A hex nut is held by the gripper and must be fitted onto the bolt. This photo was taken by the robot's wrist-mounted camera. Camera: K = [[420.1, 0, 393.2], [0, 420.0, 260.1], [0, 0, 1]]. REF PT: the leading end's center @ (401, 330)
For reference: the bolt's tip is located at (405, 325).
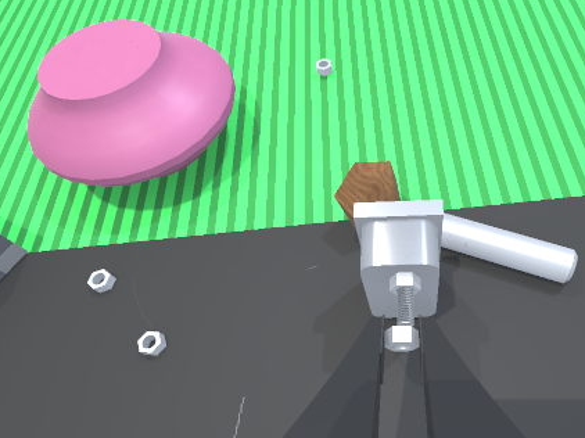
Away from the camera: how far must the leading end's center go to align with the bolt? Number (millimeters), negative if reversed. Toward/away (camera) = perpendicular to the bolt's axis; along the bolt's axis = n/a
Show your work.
Leading end at (401, 330), bolt at (405, 325)
Gap along the axis ≈ 5.5 mm
Pushed straight on, it lands at (401, 314)
Its miss has a component of 11.3 px towards the camera
Scale that way ≈ 1.04 px/mm
Offset = 11.3 / 1.04 = 10.9 mm
Final answer: 10.9
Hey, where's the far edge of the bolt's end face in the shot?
(405, 328)
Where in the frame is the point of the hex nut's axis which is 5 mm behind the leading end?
(401, 346)
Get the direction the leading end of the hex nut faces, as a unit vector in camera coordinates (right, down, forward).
[0.00, -0.88, 0.47]
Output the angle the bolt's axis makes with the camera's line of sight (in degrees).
71°
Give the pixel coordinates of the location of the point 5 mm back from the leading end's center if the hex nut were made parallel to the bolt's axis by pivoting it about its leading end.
(401, 346)
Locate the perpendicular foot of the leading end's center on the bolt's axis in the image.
(405, 341)
